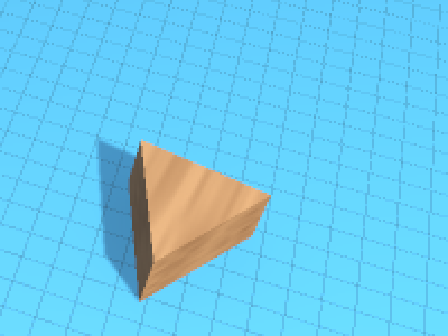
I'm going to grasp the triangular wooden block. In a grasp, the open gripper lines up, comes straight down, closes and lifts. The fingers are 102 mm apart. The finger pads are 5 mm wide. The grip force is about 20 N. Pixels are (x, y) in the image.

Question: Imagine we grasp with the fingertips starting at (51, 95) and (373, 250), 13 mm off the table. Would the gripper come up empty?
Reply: Yes
